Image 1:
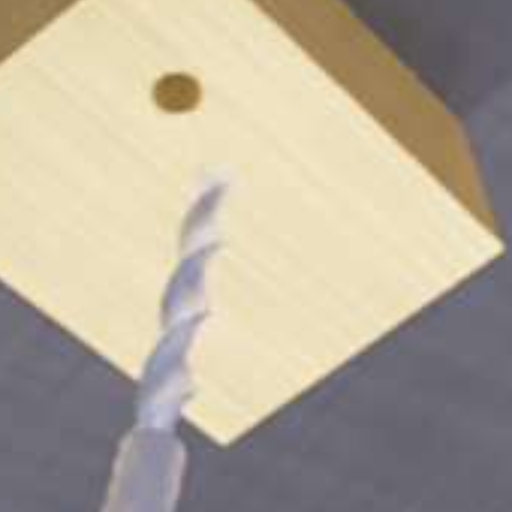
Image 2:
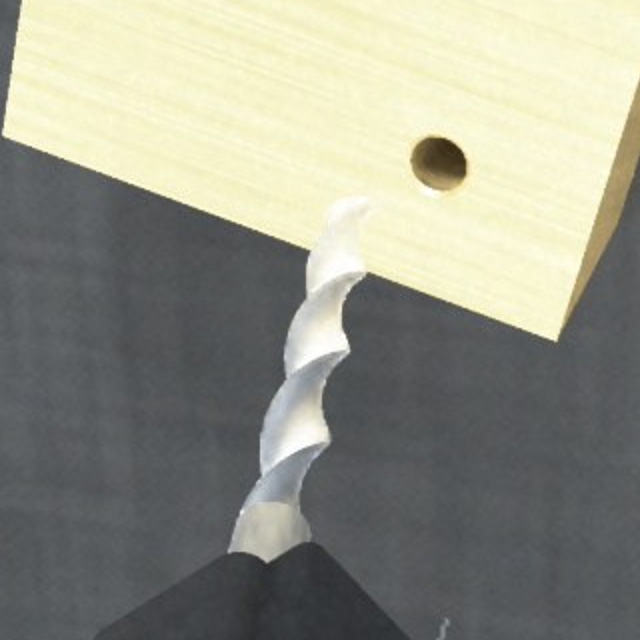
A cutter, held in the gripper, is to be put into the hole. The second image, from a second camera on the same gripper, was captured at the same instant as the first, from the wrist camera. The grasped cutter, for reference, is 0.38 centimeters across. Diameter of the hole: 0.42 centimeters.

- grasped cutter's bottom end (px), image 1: (218, 175)
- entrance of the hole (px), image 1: (177, 96)
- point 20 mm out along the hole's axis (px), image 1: (192, 248)
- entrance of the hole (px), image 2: (437, 166)
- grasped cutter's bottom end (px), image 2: (351, 209)
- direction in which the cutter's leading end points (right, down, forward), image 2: [0.01, -0.44, 0.90]
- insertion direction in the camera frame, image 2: [0.24, -0.41, 0.88]
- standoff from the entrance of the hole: 8.4 mm
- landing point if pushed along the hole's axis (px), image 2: (392, 159)
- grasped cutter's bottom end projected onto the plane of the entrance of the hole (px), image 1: (210, 115)
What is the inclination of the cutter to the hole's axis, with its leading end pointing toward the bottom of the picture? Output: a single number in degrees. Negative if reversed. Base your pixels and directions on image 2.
-1.5
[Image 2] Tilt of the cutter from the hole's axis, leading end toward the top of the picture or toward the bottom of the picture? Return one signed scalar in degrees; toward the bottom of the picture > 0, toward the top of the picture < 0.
-1.5
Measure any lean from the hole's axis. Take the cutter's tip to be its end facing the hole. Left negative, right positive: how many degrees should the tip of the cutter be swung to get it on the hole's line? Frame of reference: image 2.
13.3°
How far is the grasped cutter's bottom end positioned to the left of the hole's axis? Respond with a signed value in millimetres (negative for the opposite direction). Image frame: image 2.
3.3
